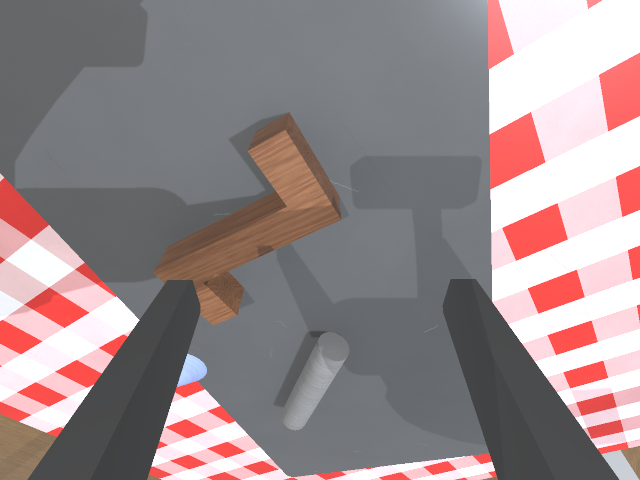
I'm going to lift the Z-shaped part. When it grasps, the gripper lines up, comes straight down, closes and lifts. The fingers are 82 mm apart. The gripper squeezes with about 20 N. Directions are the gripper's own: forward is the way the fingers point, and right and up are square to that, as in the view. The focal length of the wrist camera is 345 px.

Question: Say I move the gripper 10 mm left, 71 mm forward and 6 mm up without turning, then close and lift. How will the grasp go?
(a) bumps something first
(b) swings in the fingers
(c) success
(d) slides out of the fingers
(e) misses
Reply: c
